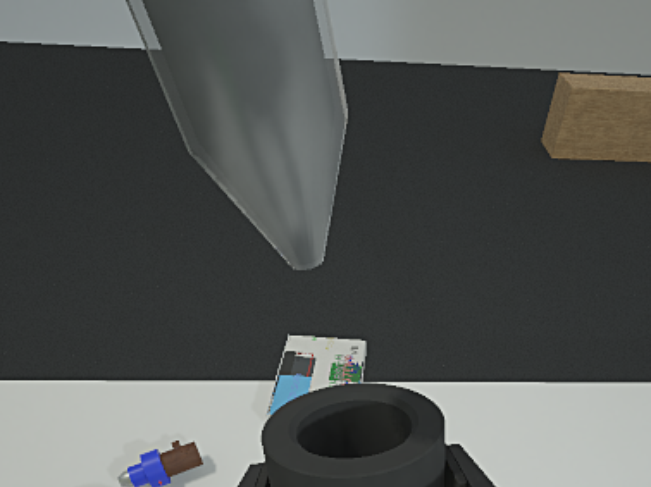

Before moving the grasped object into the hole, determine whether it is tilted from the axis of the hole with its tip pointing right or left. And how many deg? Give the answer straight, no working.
right, 8.3 deg

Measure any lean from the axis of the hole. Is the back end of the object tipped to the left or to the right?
left

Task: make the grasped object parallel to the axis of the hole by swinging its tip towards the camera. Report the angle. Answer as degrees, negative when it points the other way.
16.1

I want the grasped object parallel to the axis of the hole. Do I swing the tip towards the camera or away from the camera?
towards

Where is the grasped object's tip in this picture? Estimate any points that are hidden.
(307, 261)

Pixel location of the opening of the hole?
(353, 421)

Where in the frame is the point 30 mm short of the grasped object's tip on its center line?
(250, 68)

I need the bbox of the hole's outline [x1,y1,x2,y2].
[295, 395, 412, 454]

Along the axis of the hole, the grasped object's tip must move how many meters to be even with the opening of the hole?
0.0350 m

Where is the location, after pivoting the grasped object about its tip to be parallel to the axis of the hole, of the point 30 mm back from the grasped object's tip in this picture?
(283, 63)

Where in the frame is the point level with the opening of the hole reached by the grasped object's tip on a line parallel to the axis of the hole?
(327, 423)
